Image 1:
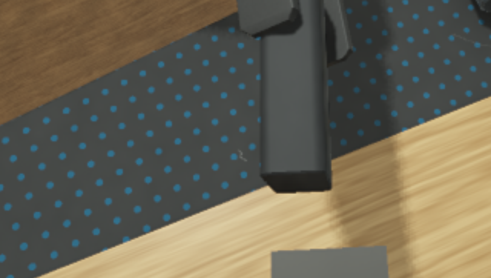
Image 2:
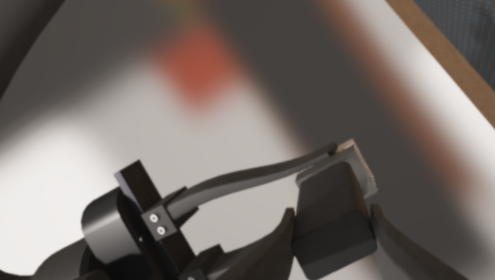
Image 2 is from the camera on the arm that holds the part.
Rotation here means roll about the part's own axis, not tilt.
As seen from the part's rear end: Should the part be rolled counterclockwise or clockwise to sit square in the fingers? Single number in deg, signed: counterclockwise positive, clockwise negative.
-24
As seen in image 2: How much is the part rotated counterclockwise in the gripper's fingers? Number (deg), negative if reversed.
+24
